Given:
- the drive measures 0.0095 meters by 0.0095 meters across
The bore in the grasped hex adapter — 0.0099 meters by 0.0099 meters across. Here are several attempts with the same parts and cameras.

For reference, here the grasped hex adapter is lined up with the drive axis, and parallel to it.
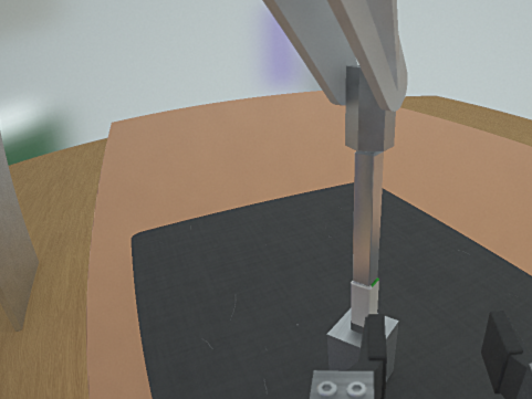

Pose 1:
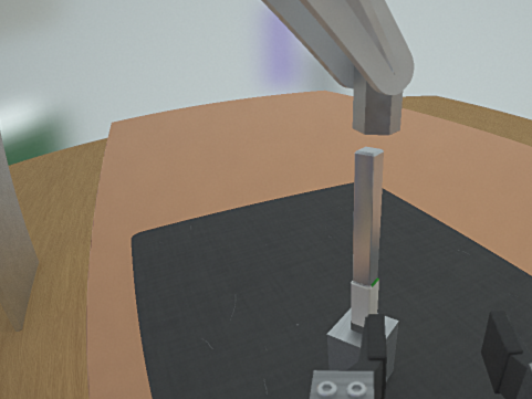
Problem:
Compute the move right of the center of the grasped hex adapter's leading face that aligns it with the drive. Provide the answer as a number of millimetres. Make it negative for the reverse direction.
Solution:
-2.6
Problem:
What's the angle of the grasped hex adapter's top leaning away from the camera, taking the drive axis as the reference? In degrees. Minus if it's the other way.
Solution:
-2
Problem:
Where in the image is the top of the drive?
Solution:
[369, 149]

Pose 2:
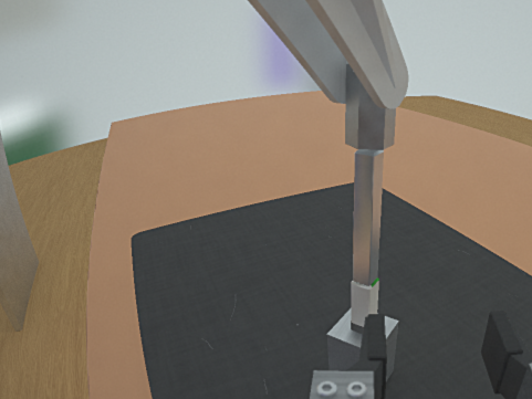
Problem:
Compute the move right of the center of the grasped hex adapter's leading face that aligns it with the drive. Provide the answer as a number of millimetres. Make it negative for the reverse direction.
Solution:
0.0
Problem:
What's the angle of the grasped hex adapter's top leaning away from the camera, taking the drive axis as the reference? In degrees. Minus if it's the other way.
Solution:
0
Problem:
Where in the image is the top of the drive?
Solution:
[369, 149]

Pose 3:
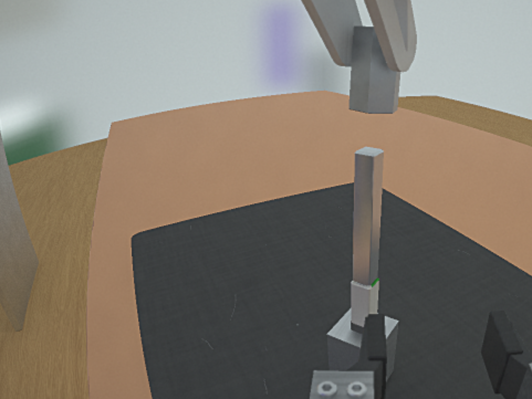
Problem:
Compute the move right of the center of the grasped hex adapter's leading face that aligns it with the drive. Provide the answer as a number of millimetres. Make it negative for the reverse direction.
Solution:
-1.1
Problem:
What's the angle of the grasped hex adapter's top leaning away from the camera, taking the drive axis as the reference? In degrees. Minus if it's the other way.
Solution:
0
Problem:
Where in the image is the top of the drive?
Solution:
[369, 149]

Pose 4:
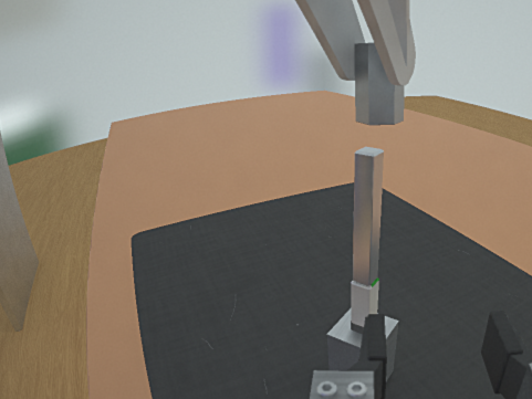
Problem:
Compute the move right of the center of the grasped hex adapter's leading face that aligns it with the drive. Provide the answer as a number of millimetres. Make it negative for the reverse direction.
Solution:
-3.9
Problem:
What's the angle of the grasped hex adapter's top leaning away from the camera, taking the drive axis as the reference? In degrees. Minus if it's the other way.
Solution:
1
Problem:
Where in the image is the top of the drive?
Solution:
[369, 149]

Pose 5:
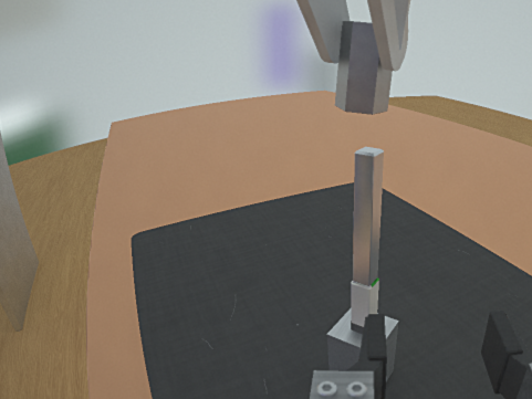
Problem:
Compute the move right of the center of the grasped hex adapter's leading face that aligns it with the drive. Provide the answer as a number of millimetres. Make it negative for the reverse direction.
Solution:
3.9
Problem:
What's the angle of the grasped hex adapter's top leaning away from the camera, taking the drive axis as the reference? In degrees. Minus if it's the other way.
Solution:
-2
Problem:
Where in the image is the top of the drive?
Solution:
[369, 149]
